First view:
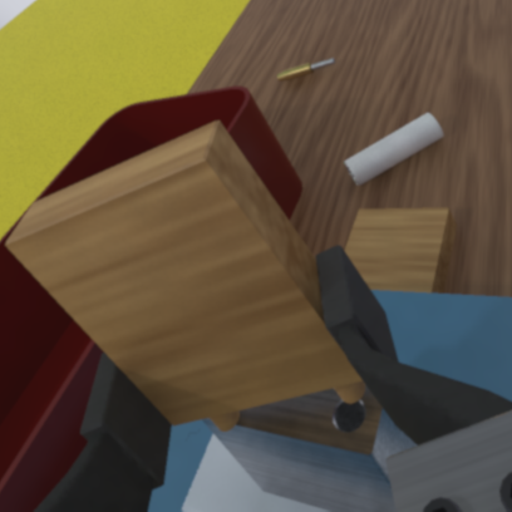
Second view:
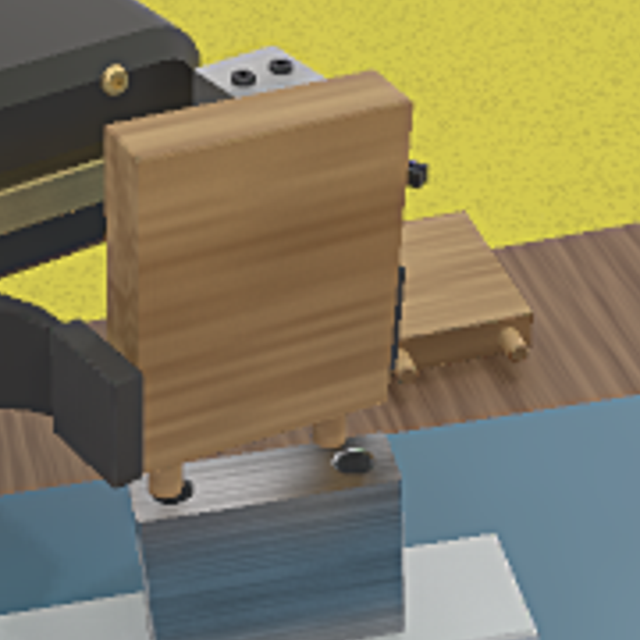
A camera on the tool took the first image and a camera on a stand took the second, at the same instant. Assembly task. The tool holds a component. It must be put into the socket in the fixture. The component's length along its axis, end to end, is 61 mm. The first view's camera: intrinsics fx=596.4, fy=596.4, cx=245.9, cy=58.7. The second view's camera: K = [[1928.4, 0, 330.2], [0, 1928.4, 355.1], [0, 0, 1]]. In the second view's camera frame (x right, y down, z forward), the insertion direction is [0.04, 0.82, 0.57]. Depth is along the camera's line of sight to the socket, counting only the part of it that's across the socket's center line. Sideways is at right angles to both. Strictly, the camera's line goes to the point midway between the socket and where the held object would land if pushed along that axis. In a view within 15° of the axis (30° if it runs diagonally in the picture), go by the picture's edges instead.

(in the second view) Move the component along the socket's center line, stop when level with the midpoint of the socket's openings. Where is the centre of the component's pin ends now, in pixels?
(248, 472)

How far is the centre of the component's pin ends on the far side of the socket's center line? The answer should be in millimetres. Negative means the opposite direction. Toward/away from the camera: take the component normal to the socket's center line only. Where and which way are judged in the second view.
1

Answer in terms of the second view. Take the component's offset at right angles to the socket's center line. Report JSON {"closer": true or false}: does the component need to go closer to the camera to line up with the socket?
{"closer": true}

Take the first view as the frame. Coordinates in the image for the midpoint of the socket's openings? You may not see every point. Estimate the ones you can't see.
(286, 402)

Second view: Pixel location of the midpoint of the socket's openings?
(263, 476)

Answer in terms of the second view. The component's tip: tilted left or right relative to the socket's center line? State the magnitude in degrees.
Left, 6°

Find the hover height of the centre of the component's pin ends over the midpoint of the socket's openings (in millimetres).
2 mm

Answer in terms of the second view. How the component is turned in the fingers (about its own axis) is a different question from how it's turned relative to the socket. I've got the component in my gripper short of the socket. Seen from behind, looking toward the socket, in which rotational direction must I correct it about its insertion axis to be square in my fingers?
Counter-clockwise

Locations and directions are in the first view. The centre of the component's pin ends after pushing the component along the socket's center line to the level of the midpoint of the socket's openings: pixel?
(292, 411)

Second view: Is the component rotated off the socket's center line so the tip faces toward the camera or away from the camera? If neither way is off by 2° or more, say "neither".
neither

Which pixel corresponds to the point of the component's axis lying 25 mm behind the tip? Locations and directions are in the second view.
(253, 332)

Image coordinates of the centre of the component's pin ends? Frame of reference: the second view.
(248, 464)

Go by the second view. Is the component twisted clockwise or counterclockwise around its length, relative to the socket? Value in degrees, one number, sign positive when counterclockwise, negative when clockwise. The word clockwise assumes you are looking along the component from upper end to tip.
18

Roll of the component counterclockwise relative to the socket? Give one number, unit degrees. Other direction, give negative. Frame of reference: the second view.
18

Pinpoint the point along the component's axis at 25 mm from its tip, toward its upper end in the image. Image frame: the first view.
(223, 325)

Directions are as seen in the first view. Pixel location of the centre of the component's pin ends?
(289, 406)
